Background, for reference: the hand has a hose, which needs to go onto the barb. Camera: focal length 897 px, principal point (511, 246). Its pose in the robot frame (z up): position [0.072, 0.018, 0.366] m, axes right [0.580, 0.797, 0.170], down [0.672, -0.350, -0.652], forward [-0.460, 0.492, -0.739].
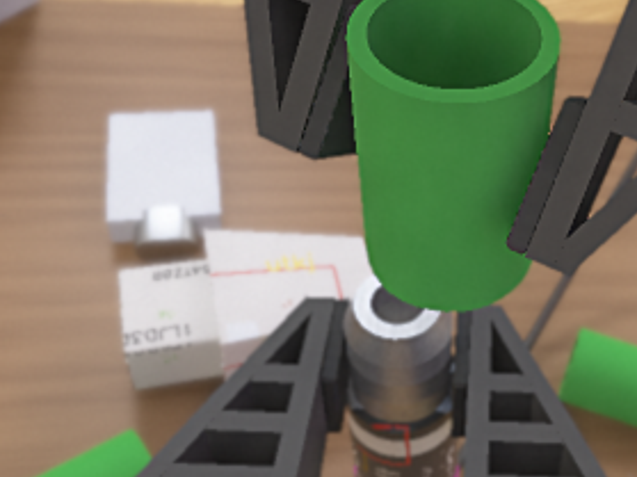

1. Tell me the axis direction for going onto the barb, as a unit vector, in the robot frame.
[0.05, 0.10, -0.99]
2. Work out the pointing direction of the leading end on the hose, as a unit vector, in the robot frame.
[0.05, 0.09, -0.99]
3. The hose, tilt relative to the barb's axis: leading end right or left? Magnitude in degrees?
0°
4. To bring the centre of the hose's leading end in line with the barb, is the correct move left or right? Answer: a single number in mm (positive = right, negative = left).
-7
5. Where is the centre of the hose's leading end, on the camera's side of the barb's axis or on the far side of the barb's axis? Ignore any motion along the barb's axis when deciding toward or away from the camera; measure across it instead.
Camera's side
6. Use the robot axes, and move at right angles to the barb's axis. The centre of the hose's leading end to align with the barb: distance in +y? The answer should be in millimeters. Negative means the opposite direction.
-2
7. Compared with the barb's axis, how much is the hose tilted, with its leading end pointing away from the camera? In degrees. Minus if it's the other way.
0
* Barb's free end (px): (398, 302)
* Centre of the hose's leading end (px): (450, 246)
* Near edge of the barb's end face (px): (397, 338)
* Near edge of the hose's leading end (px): (453, 313)
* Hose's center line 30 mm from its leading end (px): (454, 33)
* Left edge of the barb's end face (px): (353, 303)
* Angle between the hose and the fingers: 39°
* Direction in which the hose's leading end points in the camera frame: [-0.06, 0.65, 0.76]
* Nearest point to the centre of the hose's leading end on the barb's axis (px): (392, 199)
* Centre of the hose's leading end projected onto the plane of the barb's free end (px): (448, 346)
